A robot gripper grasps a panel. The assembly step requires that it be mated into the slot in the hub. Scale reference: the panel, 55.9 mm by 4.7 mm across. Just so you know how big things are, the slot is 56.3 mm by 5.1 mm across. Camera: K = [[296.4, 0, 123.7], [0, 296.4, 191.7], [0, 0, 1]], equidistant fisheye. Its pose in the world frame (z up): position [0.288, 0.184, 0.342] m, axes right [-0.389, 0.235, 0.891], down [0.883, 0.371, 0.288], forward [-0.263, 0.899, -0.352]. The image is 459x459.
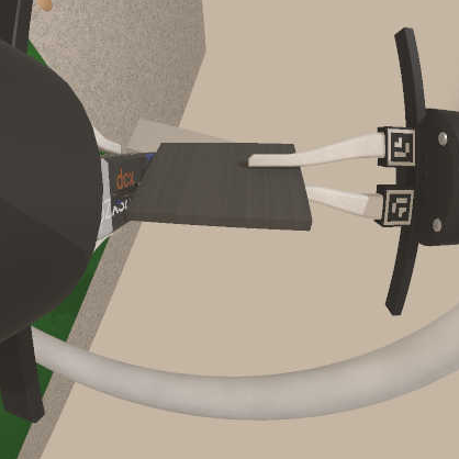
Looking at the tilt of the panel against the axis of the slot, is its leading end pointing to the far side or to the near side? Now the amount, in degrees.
0°
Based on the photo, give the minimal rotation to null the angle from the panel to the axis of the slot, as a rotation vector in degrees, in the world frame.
[1, -1, 0]
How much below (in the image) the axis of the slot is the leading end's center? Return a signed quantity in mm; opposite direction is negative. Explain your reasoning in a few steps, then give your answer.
Leading end at (146, 175), slot at (139, 188)
Gap along the axis ≈ 2.0 mm
Pushed straight in, it lands at (142, 175)
Its miss has a component of 12.4 px toward the top of the picture
Scale that way ≈ 2.22 px/mm
Offset = 12.4 / 2.22 = 5.6 mm
Answer: -5.6
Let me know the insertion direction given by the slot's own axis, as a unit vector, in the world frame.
[0.24, 0.15, -0.96]
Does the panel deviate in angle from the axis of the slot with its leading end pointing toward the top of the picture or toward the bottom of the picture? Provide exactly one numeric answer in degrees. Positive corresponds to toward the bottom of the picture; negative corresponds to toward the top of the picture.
-2
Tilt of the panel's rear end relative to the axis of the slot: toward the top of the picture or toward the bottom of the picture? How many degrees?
down, 2°
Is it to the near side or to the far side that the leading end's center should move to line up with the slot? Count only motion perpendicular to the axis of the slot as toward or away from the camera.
near side
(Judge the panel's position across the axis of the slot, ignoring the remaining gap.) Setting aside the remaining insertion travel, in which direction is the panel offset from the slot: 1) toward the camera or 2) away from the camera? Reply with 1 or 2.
2
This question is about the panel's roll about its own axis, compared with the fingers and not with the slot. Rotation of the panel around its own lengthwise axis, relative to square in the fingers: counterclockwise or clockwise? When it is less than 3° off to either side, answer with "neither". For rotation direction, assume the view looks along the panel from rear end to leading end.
counterclockwise
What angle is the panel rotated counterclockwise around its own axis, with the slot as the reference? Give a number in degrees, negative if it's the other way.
27
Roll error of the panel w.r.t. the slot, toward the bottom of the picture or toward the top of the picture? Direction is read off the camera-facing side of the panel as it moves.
down
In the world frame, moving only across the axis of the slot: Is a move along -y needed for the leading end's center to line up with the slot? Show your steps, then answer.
Move toward the bottom of the picture ≈ 5.6 mm, along [0.87, 0.40, 0.28]
Move to the far side ≈ -4.2 mm, along [-0.43, 0.90, 0.03]
y: 5.6 × 0.4 + -4.2 × 0.9 = -1.5 mm
Answer: yes
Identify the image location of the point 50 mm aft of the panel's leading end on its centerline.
(259, 178)
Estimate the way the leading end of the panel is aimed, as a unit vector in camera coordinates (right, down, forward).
[-0.92, -0.04, 0.40]
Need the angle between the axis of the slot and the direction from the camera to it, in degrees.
69°
